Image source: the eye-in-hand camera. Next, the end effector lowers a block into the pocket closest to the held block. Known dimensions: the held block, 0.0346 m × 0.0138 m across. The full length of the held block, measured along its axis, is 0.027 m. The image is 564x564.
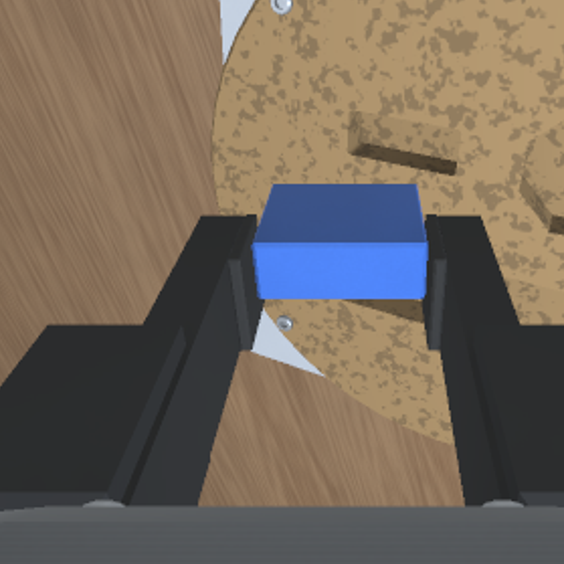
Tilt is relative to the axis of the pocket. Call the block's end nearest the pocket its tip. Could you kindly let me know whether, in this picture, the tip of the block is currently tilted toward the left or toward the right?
The tip is tilted toward the left.
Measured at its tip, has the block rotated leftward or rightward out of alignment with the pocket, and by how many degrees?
Leftward, 21°
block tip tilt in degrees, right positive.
-21
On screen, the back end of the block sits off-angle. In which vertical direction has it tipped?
Down
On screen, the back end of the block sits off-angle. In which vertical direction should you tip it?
Up
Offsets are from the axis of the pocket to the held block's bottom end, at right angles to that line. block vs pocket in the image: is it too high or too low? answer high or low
low
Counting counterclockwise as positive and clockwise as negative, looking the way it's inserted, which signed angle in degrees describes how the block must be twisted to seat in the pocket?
-3°
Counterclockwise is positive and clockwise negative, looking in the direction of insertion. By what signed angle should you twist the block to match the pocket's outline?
-3°
